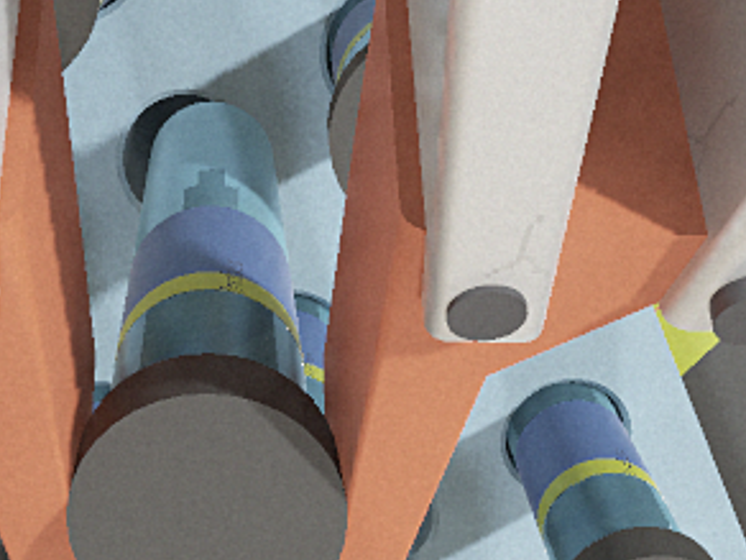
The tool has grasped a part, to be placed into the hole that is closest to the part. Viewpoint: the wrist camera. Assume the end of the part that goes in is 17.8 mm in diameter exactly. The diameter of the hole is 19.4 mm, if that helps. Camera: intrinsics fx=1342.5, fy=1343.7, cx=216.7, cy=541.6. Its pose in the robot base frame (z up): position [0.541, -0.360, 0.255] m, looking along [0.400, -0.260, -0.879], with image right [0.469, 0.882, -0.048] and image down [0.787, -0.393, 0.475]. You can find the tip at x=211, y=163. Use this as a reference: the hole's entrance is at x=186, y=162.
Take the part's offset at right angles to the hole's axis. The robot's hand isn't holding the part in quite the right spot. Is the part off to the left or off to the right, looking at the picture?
It's off to the right.
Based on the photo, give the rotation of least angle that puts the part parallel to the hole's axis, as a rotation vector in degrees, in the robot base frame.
[2, -3, 0]
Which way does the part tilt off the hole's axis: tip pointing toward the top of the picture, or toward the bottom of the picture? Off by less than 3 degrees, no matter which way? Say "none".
none
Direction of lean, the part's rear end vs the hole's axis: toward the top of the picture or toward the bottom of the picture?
Down
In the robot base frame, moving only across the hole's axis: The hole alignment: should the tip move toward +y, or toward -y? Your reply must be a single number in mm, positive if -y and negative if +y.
+4.5
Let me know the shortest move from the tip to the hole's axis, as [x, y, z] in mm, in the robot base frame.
[-0.6, -4.5, 0.0]
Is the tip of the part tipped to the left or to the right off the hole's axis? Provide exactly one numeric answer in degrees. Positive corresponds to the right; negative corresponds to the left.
-3
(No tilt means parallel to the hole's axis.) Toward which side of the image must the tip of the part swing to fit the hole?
Right
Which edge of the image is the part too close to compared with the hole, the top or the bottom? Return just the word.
top
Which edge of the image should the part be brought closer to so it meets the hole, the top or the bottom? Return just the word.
bottom
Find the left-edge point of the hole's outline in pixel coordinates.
x=122, y=161
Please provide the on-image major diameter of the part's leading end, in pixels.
112 px
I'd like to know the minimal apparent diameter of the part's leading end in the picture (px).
110 px
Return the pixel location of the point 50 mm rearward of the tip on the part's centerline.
x=210, y=277
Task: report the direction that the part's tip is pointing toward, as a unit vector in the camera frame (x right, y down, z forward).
[0.00, -0.50, 0.87]
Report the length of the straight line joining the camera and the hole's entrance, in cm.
21.0 cm
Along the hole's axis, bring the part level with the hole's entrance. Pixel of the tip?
x=214, y=151
